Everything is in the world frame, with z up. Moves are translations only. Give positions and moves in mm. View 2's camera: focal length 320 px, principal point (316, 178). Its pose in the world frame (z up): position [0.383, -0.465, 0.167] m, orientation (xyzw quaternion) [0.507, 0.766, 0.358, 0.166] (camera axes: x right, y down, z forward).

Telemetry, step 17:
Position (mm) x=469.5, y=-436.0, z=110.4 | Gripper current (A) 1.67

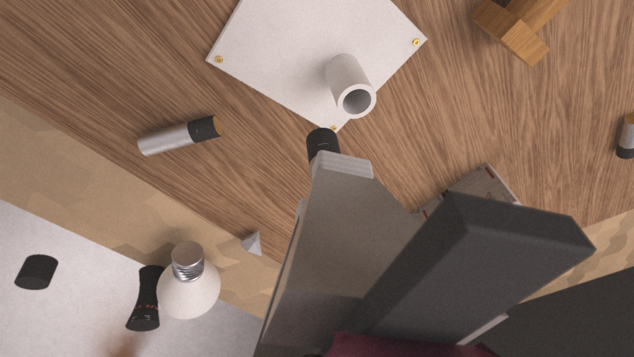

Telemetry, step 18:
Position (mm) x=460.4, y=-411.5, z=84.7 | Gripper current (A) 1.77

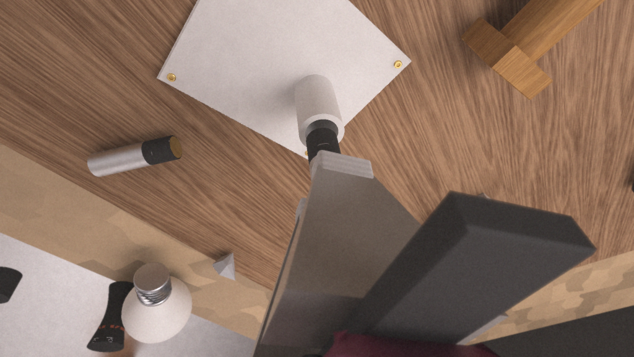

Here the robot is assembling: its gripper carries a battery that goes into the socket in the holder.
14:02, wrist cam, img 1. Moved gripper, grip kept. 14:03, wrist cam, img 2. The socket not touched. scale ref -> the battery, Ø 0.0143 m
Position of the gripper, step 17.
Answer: x=469.5, y=-436.0, z=110.4
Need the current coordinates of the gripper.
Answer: x=460.4, y=-411.5, z=84.7
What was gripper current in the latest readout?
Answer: 1.77 A
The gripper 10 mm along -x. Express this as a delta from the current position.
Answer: x=-10.0, y=0.0, z=0.0
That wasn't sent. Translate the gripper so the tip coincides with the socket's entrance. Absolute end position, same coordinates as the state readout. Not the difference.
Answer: x=460.6, y=-410.5, z=79.1
